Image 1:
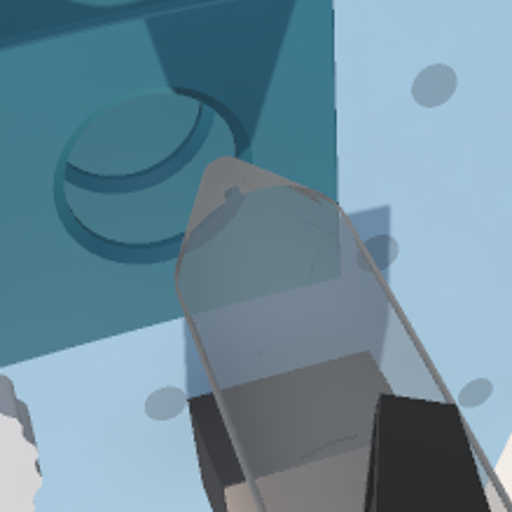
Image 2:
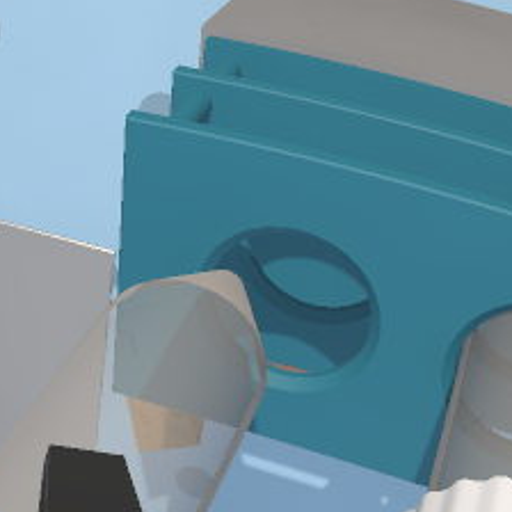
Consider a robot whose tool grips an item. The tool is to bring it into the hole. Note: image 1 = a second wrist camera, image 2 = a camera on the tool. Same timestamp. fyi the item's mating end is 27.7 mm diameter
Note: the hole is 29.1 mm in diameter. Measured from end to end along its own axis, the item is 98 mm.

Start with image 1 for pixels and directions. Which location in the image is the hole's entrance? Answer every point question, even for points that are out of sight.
(154, 179)
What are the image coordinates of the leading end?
(223, 174)
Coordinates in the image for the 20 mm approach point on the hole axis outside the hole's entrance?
(183, 245)
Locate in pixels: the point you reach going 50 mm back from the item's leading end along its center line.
(320, 378)
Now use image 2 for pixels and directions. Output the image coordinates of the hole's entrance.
(286, 312)
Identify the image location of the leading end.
(224, 287)
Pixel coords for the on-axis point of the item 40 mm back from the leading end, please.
(148, 412)
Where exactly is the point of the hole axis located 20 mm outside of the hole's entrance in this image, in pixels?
(254, 376)
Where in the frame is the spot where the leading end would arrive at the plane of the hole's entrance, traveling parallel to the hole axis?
(225, 286)
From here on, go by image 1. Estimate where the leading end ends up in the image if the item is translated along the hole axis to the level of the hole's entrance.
(223, 173)
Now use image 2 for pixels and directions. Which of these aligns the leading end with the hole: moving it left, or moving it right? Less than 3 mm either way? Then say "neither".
right
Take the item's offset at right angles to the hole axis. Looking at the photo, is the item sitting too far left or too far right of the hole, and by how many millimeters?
Too far left, 11.4 mm
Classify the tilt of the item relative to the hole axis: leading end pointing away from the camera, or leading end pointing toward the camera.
away
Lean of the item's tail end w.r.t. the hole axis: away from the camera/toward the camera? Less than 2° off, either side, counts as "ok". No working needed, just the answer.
toward
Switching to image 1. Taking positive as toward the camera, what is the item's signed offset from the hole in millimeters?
-5.0 mm
